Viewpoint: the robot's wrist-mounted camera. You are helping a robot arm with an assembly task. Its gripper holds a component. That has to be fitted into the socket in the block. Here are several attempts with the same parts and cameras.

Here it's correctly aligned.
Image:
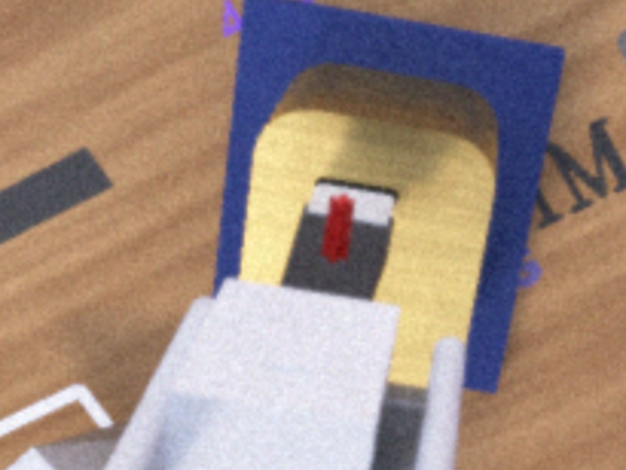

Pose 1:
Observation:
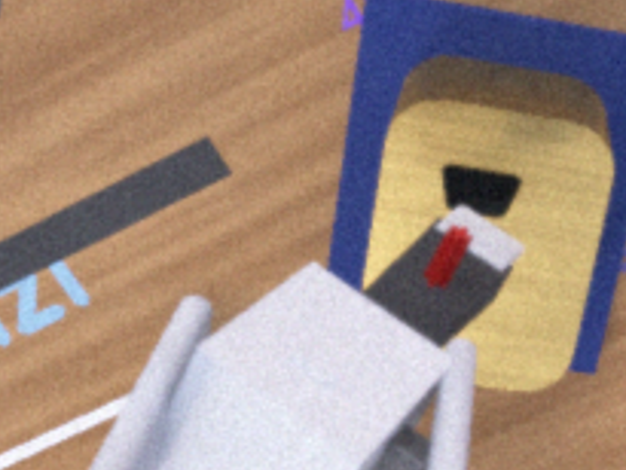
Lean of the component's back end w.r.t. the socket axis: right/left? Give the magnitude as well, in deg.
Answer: left, 20 degrees
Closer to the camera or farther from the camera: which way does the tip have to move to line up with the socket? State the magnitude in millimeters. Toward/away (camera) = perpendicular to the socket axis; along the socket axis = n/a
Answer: closer, 2 mm

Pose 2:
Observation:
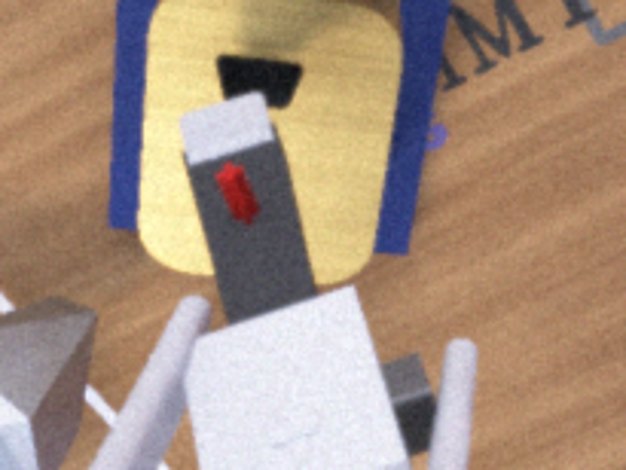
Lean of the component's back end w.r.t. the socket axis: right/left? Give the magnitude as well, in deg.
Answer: right, 18 degrees
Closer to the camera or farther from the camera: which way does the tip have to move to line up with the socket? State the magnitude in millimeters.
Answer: closer, 2 mm
